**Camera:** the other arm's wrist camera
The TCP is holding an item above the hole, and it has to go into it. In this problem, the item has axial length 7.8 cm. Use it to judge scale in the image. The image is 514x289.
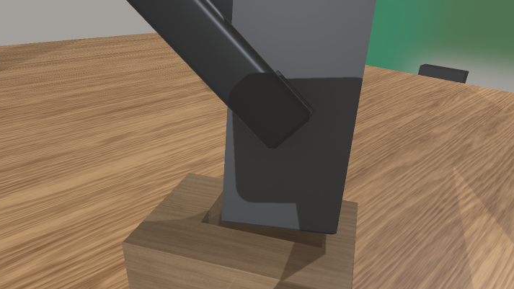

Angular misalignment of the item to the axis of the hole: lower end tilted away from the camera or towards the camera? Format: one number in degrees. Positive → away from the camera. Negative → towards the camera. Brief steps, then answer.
If it were straight, the item would be seen about 56° from end-on
It's seen about 66° from end-on
Its back end leans 66 - 56 = 10° away from the camera, so its lower end points towards the camera
Answer: -10
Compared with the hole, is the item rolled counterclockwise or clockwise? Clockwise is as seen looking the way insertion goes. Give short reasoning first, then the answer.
Across its lower end, its midline runs from (229, 210) to (328, 221)
Matched to the hole, that would run from (231, 207) to (328, 225)
So it's rolled about 10° counterclockwise
Answer: counterclockwise
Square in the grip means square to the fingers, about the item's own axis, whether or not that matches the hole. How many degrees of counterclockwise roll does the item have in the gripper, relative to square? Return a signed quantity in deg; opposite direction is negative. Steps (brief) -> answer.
Across its lower end, its midline runs from (229, 210) to (328, 221)
Square in the fingers, that would run from (231, 207) to (328, 225)
So it's rolled about 10° counterclockwise
Answer: 10
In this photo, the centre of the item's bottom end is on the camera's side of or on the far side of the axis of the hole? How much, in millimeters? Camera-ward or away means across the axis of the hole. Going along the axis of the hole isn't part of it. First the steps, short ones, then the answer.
Lower end at (278, 216), hole at (268, 213)
Gap along the axis ≈ 2.7 mm
Pushed straight in, it lands at (278, 222)
Its miss has a component of 8.3 px towards the camera
Scale that way ≈ 1.56 px/mm
Offset = 8.3 / 1.56 = 5.3 mm
Answer: camera's side, 5.3 mm
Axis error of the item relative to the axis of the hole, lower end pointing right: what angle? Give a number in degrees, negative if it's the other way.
-1
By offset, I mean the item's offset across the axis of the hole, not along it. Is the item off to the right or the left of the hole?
It's off to the right.
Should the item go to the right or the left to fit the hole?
It should go to the left.
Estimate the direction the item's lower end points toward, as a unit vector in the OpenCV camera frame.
[-0.07, 0.94, 0.33]
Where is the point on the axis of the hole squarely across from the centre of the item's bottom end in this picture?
(268, 207)
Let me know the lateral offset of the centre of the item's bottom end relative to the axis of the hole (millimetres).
6.6 mm
